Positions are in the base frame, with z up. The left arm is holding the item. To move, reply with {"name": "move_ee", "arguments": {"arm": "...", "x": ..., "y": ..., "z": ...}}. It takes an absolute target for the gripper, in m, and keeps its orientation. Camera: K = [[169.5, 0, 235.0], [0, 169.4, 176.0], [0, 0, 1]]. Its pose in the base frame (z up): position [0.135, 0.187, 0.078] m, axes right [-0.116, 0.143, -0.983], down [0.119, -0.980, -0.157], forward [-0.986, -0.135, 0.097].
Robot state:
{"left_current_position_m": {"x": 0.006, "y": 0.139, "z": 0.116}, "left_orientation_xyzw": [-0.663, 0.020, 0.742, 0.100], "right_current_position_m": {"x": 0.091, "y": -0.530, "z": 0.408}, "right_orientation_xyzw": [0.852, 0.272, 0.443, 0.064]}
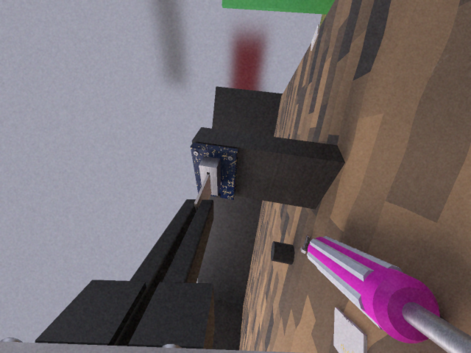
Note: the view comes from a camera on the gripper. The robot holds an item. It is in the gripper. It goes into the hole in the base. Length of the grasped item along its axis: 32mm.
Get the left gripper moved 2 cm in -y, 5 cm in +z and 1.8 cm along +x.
{"name": "move_ee", "arguments": {"arm": "left", "x": 0.024, "y": 0.119, "z": 0.166}}
